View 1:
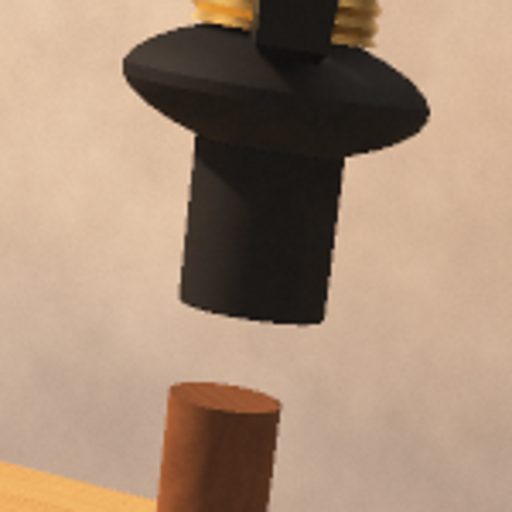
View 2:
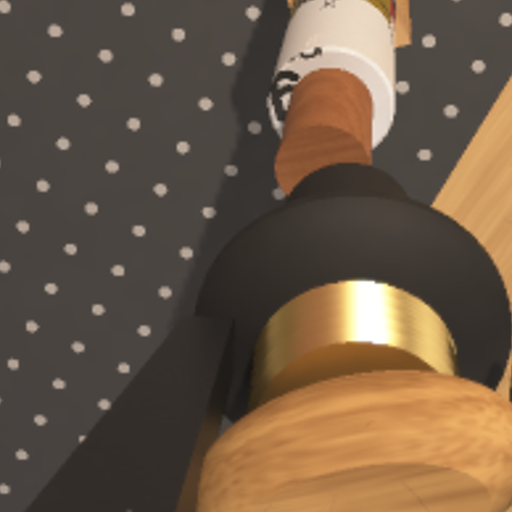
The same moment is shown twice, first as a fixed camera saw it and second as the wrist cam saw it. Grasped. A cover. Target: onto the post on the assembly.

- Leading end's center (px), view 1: x=251, y=310
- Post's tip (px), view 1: x=225, y=397
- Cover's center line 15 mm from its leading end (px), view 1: x=266, y=187
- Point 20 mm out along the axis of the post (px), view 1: x=244, y=236
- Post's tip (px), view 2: x=322, y=168
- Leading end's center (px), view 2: x=347, y=220
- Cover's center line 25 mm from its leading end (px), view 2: x=352, y=326
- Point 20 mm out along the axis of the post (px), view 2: x=313, y=238
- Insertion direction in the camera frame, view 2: [0.04, -0.30, 0.95]
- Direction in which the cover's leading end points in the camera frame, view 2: [-0.02, -0.31, 0.95]
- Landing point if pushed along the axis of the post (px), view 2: x=350, y=186
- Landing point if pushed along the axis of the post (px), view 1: x=241, y=391

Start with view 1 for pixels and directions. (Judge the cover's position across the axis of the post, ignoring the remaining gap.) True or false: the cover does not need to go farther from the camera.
True

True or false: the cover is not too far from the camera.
False

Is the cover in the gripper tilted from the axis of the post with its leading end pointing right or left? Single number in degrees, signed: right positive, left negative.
0

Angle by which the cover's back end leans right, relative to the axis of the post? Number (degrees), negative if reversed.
0

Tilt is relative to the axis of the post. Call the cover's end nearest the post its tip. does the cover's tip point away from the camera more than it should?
no

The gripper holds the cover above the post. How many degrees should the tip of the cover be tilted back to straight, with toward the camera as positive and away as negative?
-4°
